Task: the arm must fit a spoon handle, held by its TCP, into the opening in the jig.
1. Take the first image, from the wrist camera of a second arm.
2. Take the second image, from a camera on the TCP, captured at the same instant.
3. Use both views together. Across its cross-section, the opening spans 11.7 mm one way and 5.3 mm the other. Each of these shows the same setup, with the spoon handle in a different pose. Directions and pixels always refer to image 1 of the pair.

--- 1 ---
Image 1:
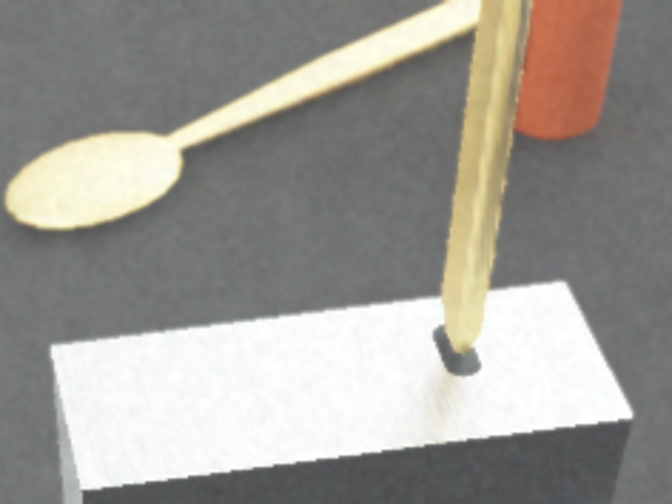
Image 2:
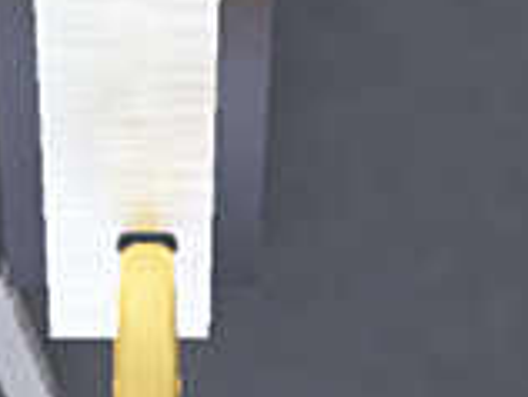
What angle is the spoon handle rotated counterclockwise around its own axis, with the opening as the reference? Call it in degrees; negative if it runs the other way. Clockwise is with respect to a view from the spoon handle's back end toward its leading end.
0
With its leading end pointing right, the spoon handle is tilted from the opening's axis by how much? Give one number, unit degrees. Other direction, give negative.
0
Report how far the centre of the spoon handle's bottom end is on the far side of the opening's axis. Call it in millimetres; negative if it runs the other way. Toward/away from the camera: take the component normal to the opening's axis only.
0
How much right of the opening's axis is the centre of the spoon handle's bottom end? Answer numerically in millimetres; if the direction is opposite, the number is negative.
0

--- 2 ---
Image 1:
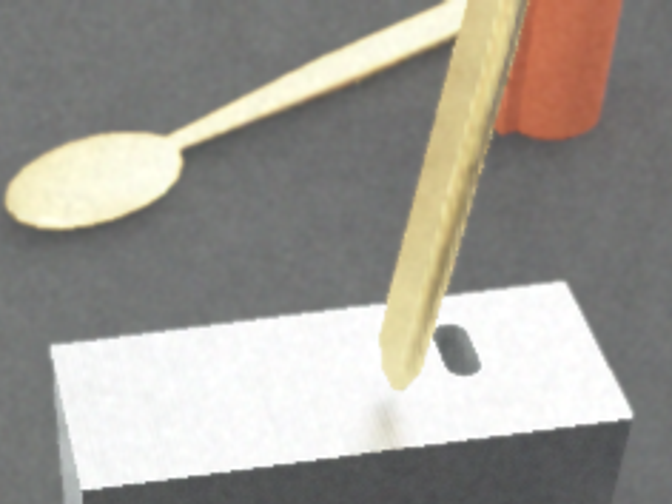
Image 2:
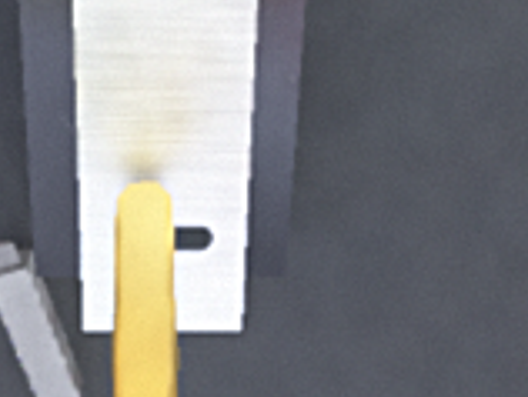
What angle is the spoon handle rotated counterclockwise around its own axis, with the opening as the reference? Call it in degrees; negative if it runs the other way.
+6
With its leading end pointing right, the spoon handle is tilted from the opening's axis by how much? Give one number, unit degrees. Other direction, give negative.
-8
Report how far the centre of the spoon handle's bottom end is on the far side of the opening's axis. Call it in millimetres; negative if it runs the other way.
-10
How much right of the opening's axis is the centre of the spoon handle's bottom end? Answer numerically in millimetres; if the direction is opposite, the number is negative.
-8

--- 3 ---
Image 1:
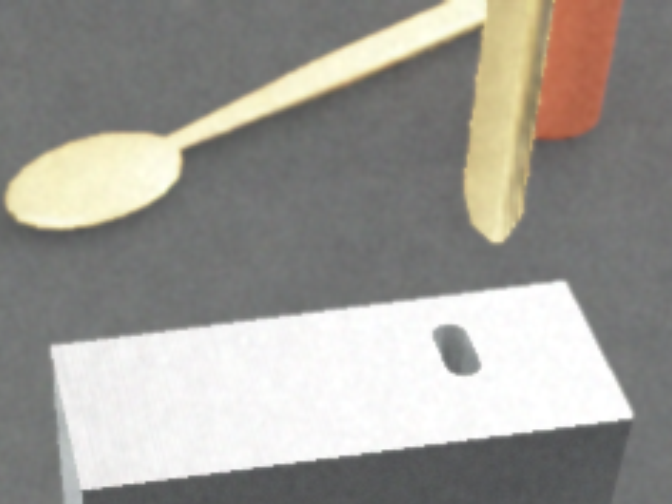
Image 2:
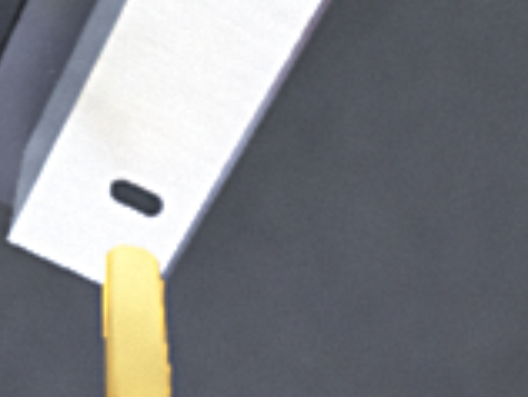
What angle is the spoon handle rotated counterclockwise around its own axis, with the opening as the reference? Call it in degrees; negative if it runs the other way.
+18
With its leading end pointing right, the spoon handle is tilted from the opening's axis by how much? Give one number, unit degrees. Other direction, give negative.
+1
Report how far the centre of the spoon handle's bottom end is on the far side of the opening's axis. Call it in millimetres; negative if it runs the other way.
+1
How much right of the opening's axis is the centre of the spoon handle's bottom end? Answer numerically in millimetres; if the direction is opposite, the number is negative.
+2

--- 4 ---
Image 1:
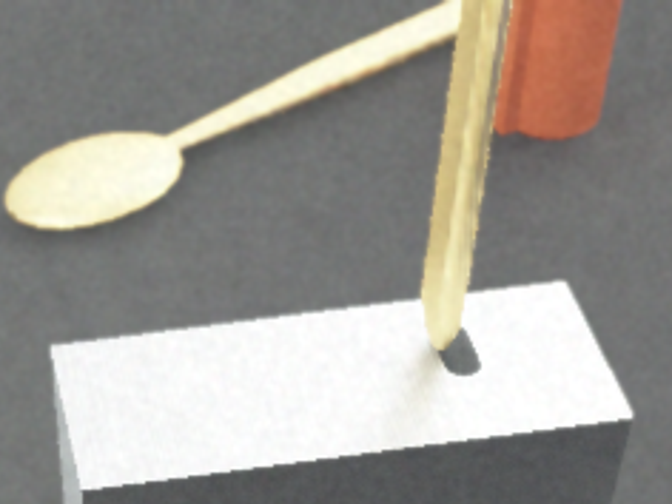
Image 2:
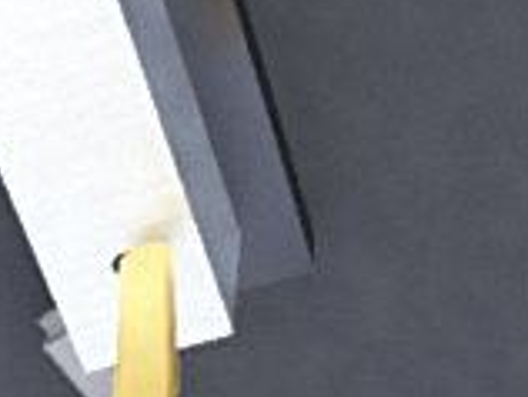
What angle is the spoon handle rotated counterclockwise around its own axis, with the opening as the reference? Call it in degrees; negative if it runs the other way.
0
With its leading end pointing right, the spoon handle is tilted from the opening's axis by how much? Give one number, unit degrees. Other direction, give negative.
-1
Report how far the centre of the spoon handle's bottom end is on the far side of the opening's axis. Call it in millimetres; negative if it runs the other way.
+1
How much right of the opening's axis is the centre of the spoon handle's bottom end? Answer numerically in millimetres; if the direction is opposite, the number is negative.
-3

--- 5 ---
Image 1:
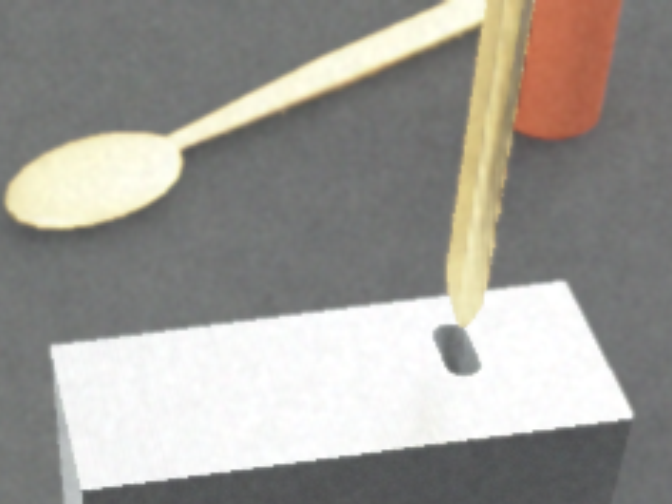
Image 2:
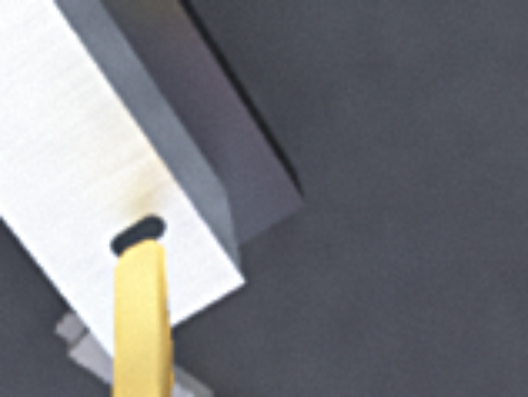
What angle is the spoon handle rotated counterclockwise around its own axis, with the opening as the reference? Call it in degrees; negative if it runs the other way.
-5
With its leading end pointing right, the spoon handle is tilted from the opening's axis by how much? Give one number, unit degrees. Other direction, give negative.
-1
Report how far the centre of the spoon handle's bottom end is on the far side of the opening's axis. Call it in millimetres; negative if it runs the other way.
0
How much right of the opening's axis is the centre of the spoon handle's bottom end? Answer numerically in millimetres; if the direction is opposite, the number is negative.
0
